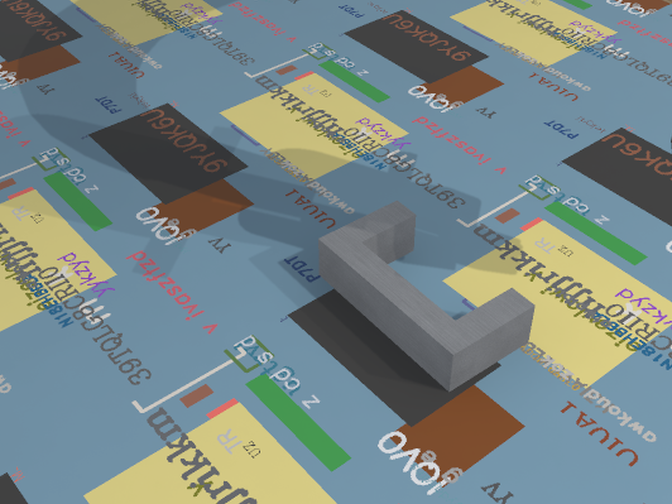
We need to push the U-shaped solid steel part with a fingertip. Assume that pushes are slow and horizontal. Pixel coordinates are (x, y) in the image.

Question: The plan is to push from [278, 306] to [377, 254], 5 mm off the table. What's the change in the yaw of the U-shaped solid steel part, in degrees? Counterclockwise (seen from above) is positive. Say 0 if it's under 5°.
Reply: -33
